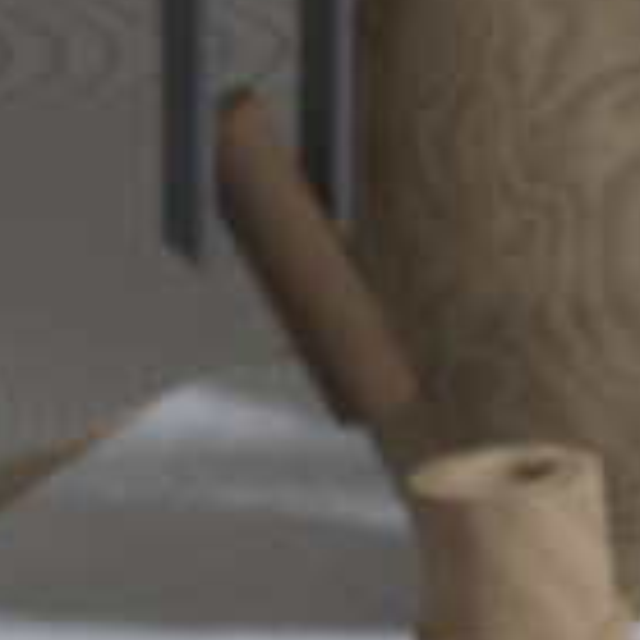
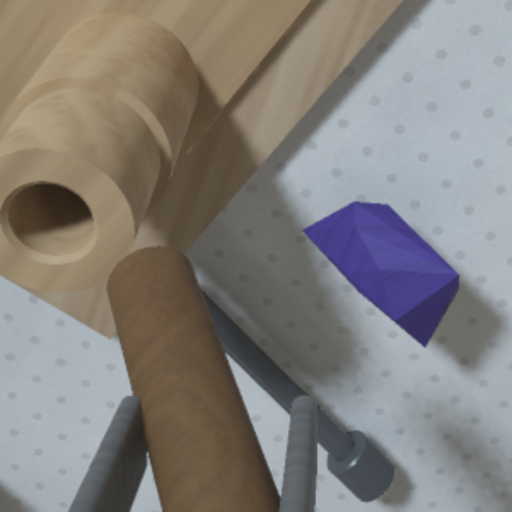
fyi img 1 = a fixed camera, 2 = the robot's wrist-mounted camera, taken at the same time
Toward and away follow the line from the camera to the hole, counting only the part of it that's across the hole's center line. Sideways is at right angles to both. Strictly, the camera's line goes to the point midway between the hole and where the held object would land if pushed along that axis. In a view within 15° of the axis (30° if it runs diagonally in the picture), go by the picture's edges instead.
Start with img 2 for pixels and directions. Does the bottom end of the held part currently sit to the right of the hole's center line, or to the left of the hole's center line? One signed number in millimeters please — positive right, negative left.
16.8
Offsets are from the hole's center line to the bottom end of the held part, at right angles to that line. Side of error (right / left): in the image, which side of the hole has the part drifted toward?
Right
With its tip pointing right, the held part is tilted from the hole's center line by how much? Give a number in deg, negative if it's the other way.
-21
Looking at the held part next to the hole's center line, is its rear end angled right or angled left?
Right
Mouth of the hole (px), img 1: (504, 471)
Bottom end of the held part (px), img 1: (375, 403)
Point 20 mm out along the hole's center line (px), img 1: (488, 329)
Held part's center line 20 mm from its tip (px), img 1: (305, 277)
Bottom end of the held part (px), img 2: (150, 281)
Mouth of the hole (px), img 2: (49, 223)
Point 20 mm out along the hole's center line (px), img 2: (6, 304)
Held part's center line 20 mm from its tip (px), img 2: (182, 381)
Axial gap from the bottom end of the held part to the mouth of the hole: 13.7 mm
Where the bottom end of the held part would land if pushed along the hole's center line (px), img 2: (168, 228)
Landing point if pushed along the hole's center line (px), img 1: (388, 500)
